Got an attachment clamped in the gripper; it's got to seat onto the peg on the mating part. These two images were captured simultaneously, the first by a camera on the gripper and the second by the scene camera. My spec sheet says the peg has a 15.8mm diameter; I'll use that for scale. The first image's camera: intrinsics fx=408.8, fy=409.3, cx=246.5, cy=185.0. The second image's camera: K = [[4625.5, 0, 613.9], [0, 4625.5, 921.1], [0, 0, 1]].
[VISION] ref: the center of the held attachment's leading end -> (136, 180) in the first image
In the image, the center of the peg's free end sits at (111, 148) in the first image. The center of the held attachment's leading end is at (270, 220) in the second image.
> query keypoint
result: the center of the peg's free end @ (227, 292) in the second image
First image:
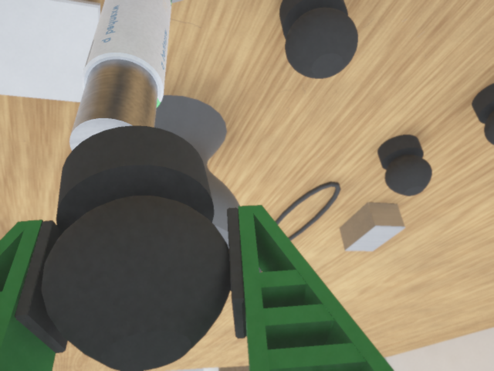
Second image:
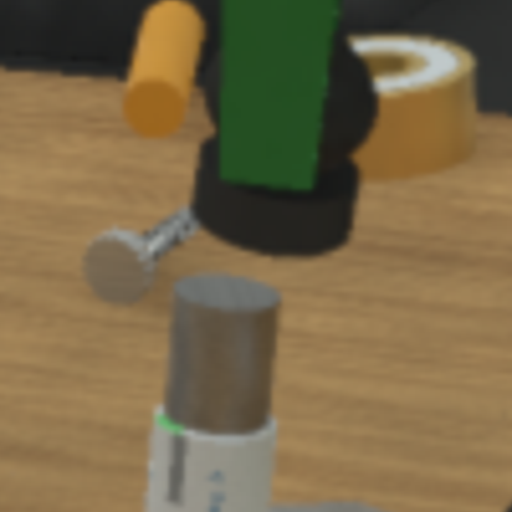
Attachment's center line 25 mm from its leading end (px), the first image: (145, 315)
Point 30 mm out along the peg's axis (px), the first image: (84, 285)
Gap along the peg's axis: 14.0 mm
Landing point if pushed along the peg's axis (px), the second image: (262, 313)
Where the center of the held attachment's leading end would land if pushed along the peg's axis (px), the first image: (144, 125)

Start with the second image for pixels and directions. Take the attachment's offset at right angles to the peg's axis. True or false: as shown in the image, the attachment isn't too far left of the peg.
True

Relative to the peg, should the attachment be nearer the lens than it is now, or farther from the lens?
Farther

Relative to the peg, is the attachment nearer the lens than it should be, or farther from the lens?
Nearer

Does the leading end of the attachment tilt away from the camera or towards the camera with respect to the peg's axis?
Away

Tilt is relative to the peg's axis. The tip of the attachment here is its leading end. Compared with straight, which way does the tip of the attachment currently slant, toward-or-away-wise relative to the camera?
Away from the camera

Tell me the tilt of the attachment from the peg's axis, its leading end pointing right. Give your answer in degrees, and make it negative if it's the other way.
-4

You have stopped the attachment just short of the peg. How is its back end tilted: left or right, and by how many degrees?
Right, 4°
